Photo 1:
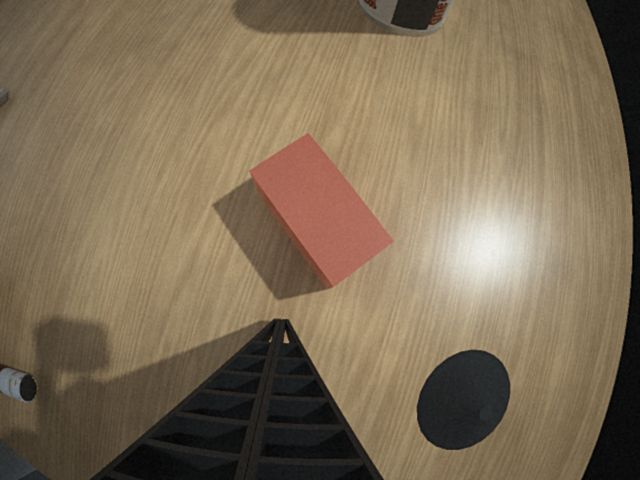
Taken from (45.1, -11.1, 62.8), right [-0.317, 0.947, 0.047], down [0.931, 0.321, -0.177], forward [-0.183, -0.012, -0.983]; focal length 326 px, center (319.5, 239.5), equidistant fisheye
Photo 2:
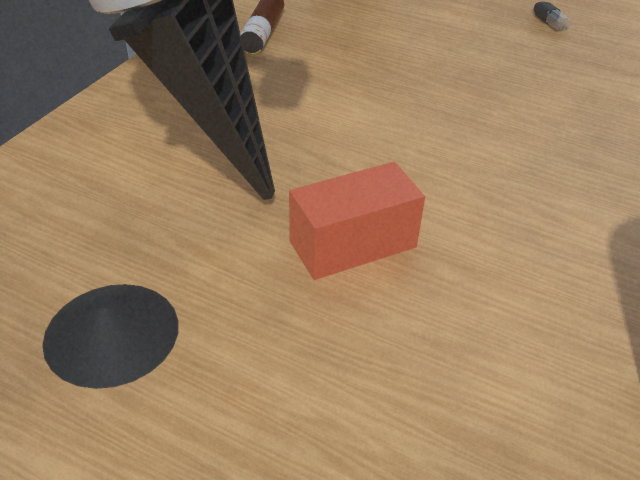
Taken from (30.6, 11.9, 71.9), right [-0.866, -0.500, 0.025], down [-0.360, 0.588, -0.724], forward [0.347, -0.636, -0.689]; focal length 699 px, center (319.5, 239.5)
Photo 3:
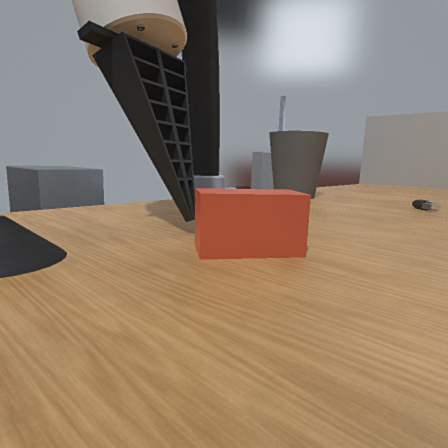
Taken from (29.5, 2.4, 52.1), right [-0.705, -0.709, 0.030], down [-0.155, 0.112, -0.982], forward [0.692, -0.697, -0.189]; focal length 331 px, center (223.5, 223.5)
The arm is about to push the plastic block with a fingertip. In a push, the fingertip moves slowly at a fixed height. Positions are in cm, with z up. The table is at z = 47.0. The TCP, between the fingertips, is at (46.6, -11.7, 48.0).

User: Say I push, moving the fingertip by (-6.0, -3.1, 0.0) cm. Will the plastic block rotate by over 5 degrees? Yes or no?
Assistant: Yes

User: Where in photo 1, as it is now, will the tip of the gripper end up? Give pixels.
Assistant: (261, 182)

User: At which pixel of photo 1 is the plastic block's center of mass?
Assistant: (318, 215)
